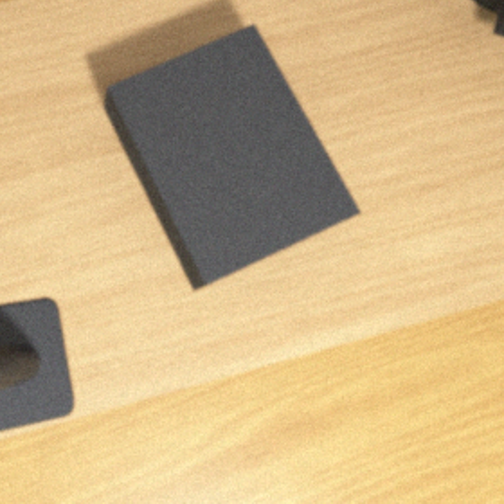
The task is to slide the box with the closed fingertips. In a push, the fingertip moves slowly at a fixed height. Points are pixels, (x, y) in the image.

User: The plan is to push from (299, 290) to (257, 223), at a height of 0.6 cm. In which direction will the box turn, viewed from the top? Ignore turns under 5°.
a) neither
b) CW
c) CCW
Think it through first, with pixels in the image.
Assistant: In the image, it goes mostly up.
The center of mass is at (224, 157). Projected to the push's height, it's at (219, 162).
The push's line passes through the center of mass.
Pushing up, through the center of mass, slides it with almost no turn.
Answer: a
